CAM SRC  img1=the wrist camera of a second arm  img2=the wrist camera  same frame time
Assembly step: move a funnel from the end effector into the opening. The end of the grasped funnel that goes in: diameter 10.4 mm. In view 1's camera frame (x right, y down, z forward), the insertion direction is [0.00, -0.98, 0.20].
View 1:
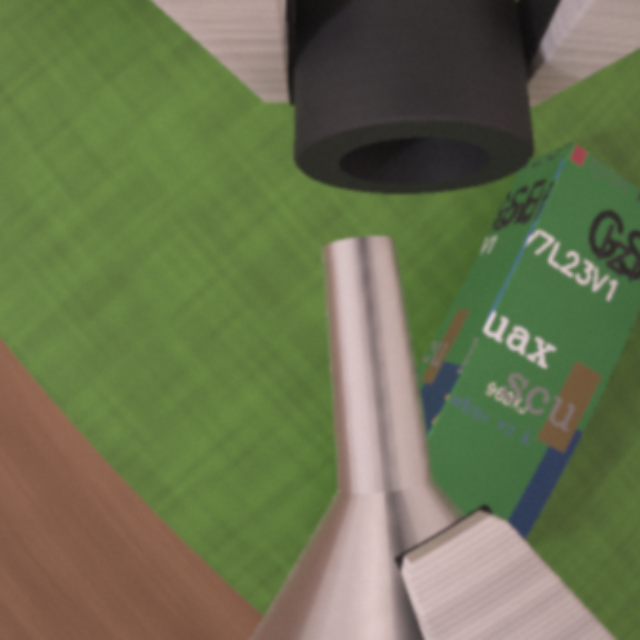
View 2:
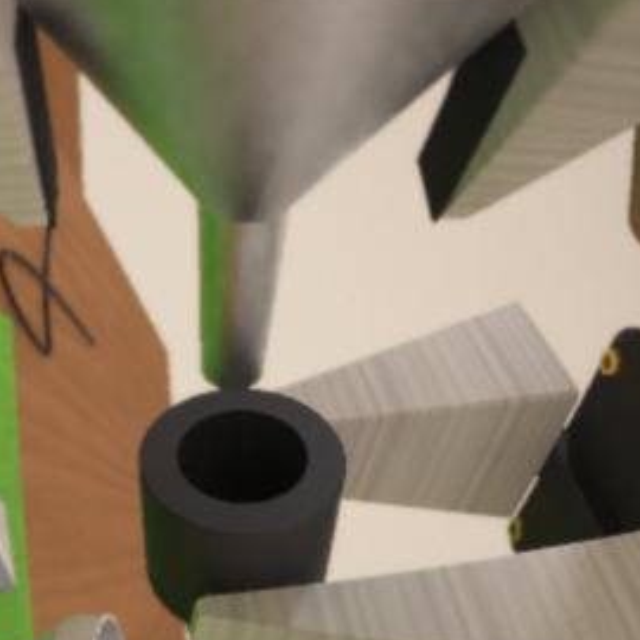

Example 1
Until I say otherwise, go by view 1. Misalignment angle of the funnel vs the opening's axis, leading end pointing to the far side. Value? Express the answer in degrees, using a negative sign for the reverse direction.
0
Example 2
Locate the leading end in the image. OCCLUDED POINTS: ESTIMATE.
(358, 245)
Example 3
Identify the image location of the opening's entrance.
(414, 163)
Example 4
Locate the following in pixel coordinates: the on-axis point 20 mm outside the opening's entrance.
(420, 338)
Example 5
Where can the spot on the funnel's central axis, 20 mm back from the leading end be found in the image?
(379, 424)
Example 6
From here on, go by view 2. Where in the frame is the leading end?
(231, 367)
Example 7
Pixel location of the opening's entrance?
(242, 454)
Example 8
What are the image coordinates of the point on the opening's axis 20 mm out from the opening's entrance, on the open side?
(247, 333)
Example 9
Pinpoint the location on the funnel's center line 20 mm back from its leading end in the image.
(241, 244)
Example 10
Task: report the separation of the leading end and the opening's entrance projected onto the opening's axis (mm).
9.5
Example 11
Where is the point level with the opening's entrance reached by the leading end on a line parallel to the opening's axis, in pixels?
(230, 420)
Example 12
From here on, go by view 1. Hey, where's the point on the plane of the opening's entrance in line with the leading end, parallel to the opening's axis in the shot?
(356, 164)
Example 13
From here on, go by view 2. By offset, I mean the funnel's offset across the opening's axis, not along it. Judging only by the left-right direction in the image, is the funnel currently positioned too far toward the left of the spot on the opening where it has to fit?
Yes
